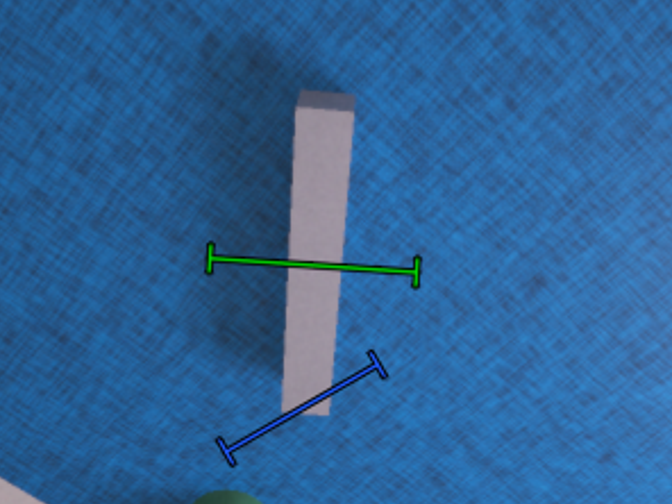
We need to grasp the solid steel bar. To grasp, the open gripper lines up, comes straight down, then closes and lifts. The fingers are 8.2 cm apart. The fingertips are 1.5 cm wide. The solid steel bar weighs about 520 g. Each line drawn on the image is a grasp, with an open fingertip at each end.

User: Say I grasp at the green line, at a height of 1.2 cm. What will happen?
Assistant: It's held firmly, and lifts cleanly.
